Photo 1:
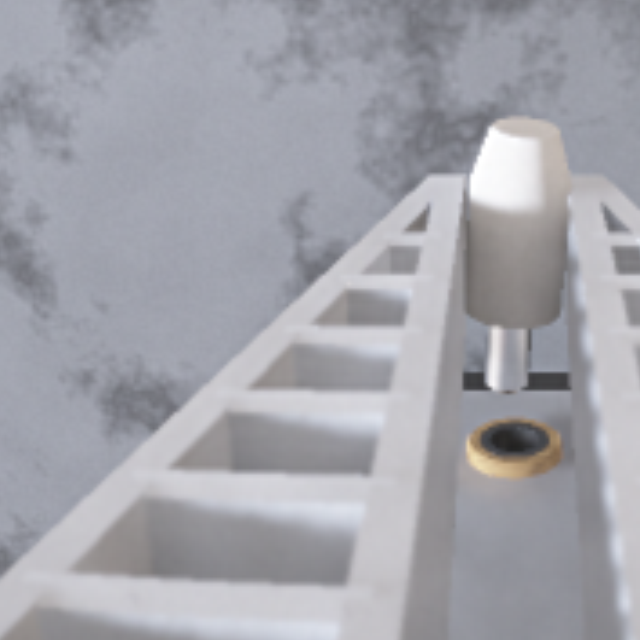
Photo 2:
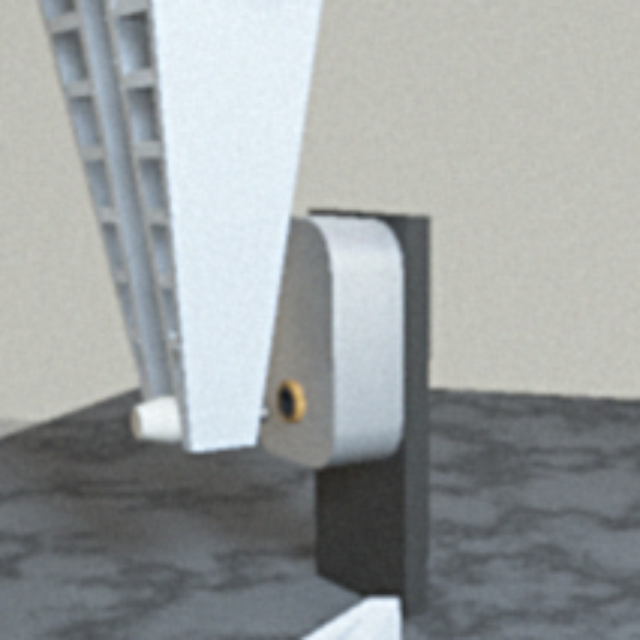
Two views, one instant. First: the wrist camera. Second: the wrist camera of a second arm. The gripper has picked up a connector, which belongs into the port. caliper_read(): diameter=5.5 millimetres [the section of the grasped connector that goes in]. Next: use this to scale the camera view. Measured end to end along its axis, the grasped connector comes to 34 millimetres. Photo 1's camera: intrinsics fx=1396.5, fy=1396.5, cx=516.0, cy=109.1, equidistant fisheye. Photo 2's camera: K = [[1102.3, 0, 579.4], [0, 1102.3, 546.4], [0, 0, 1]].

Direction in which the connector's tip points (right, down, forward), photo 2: [0.76, -0.16, 0.63]
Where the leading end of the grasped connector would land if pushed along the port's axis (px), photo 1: (505, 432)
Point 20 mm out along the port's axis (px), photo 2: (217, 409)
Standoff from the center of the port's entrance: 7 mm
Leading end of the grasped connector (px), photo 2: (266, 412)
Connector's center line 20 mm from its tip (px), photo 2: (193, 418)
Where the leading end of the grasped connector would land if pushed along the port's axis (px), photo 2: (288, 409)
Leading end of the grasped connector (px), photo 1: (505, 385)
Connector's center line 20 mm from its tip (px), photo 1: (517, 239)
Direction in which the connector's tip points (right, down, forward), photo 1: [-0.07, 0.95, 0.30]
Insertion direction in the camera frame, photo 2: [0.71, -0.17, 0.68]

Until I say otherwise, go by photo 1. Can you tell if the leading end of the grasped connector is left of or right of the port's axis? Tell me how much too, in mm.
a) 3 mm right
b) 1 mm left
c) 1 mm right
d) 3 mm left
b

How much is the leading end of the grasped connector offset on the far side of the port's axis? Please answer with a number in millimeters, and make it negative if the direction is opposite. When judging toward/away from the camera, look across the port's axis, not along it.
2
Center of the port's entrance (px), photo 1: (514, 439)
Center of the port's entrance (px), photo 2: (286, 402)

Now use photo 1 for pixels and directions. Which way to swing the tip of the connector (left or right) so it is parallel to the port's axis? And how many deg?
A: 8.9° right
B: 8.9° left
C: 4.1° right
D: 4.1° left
C

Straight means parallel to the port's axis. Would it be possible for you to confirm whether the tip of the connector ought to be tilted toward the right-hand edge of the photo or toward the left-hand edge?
It ought to be tilted toward the right-hand edge.
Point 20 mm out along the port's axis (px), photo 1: (514, 297)
